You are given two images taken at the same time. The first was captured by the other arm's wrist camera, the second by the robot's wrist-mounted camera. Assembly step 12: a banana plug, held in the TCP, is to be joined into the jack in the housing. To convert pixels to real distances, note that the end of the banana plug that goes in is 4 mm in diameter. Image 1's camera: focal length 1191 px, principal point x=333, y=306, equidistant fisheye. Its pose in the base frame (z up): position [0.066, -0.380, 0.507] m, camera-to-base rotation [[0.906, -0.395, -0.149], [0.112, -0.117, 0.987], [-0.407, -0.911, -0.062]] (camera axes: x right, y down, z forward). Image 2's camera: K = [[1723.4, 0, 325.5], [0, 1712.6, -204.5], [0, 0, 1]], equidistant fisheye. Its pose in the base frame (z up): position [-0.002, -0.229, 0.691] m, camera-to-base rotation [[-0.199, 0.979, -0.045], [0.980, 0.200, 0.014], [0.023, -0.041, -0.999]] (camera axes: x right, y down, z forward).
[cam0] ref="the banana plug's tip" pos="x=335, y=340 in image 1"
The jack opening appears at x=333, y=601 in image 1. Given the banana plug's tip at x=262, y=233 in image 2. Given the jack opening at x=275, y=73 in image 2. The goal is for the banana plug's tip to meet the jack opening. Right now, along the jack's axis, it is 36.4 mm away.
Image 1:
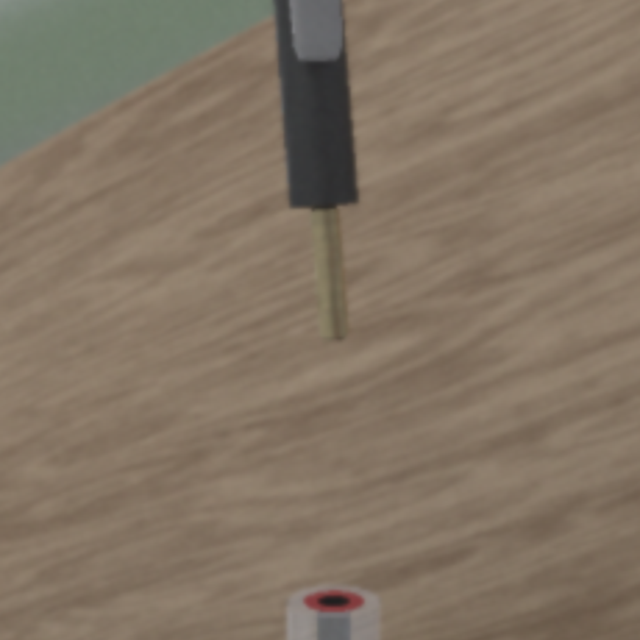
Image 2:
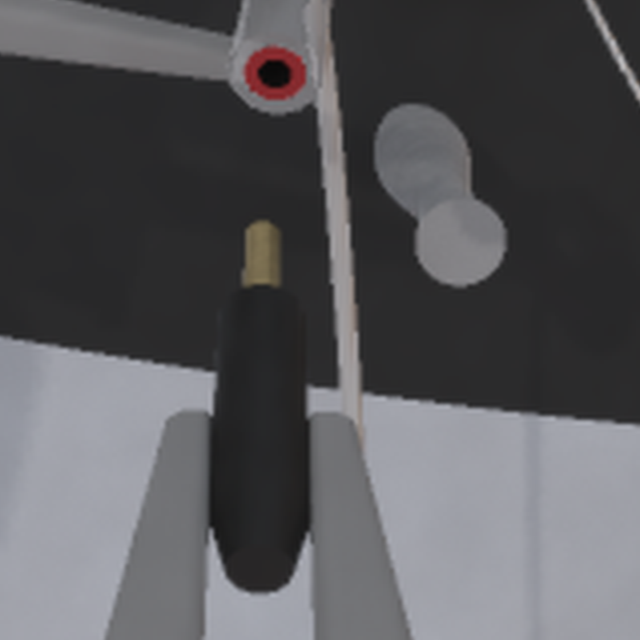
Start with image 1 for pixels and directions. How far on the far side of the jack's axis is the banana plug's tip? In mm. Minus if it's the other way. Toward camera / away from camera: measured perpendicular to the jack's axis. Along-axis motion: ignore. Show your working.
Image 1: tip at x=335, y=340, jack at x=333, y=601
Image 2: tip at x=262, y=233, jack at x=275, y=73
Let g be the gap along the axis, d the offset away from image 1's camera, and s the offset to the right in image 1
s ≈ 0.2 mm
In image 1 it looks 34.6 mm out along the axis: 0.93 g + 0.36 d = 34.6
In image 2 it looks 1.7 mm across the axis (right is positive): 1.0 d + 0.08 s = 1.7
Solving: g = 36.6 mm, d = 1.7 mm
Final answer: 1.7

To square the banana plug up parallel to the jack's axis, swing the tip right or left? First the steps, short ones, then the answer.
Tip at x=335, y=340
30 mm back along its center line: x=317, y=116
If it were straight, that would be at x=335, y=114
The difference has a component of 18.1 px left
At about 7.53 px/mm, that's 18.1 / 7.53 = 2.4 mm
Its back end leans asin(2.4 / 30) = 5° that way, so its tip points right
Final answer: Left

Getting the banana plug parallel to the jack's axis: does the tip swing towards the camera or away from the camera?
Away

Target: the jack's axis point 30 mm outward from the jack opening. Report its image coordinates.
x=333, y=389

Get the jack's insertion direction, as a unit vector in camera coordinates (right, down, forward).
[0.00, 0.99, 0.12]

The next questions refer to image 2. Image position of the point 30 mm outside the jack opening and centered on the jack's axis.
x=253, y=199

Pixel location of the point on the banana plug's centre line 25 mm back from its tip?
x=261, y=357

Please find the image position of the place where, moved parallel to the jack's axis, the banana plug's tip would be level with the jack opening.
x=287, y=76

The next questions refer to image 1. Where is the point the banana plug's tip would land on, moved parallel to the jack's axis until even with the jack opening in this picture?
x=335, y=596

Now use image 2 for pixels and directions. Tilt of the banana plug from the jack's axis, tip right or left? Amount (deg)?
4° left
